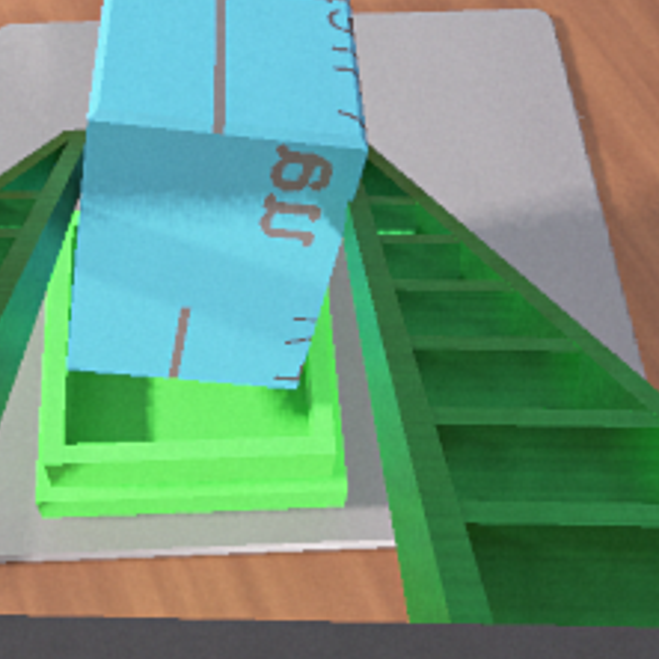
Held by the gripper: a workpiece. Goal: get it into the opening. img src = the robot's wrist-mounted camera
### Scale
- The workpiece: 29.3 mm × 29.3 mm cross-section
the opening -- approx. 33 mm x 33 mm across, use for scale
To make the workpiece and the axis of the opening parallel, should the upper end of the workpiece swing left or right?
left
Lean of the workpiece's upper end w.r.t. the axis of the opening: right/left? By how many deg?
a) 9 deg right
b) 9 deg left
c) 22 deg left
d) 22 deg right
a
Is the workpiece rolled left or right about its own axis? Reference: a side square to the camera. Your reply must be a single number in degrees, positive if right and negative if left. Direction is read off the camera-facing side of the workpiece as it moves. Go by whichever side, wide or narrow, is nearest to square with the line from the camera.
6
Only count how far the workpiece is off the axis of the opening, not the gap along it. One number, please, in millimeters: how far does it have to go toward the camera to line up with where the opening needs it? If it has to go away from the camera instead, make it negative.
+2.2 mm
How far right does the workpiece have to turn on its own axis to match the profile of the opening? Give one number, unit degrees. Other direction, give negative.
3
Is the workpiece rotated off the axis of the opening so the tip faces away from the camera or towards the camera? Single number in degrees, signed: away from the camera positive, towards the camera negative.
-12
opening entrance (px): [187, 324]
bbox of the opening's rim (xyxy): [63, 217, 315, 445]
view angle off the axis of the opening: 25 deg
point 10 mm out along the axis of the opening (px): [185, 291]
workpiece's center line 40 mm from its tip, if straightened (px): [175, 125]
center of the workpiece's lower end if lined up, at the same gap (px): [186, 308]
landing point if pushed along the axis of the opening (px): [186, 309]
